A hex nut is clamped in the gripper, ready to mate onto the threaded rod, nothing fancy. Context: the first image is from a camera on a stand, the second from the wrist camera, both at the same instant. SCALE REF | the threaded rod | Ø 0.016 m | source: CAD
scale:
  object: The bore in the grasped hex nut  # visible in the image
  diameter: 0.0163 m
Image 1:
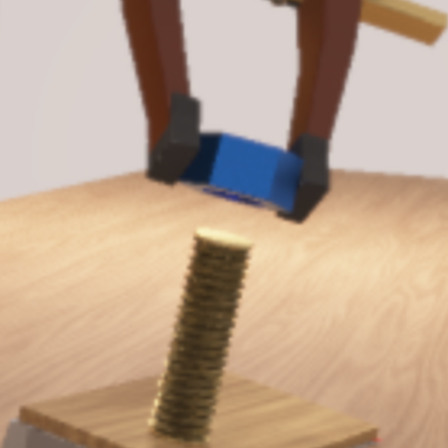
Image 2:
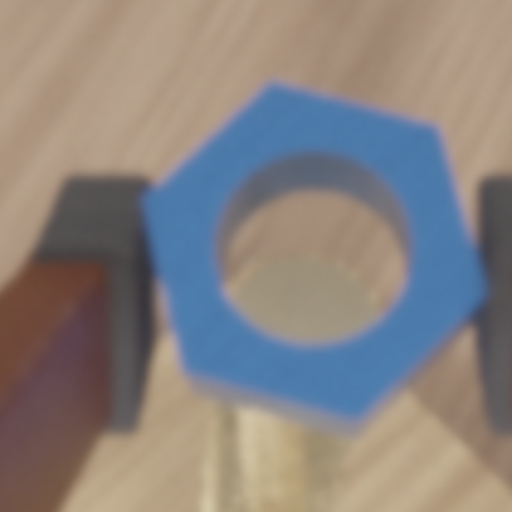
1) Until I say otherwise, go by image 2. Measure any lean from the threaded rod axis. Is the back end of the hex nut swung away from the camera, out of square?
No

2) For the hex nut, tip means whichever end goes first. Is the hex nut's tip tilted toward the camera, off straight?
No.

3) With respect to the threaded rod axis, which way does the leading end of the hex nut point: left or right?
right
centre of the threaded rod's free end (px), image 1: [224, 237]
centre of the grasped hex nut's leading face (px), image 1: [234, 197]
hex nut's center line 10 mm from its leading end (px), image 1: [244, 159]
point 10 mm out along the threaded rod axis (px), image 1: [233, 198]
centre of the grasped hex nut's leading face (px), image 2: [315, 279]
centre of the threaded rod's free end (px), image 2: [304, 326]
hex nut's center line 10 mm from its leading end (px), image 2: [313, 255]
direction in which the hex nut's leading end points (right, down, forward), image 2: [0.00, 0.32, 0.95]
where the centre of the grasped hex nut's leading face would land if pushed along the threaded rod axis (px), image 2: [304, 324]
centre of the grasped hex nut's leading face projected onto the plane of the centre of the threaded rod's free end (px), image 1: [224, 237]
